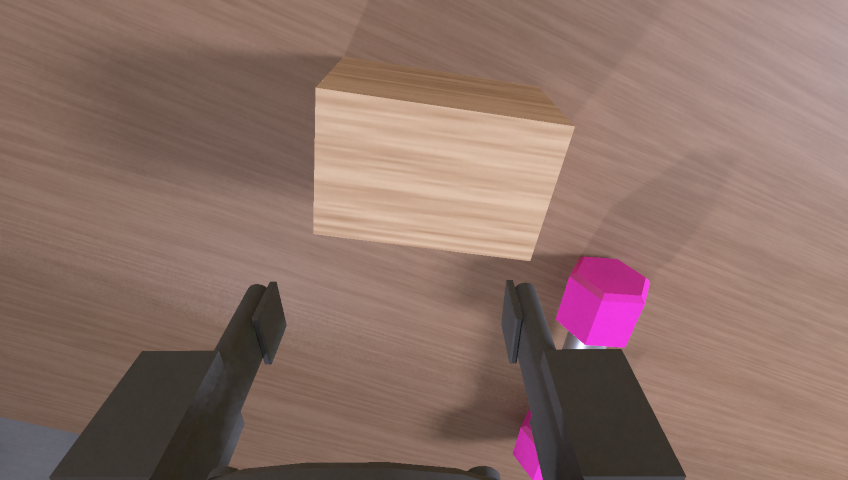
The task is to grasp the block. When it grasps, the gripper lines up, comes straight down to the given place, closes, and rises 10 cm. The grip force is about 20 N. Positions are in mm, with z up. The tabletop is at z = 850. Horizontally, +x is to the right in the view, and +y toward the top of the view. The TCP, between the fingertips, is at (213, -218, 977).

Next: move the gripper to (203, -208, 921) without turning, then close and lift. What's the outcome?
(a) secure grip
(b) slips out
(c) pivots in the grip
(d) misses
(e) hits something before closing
d
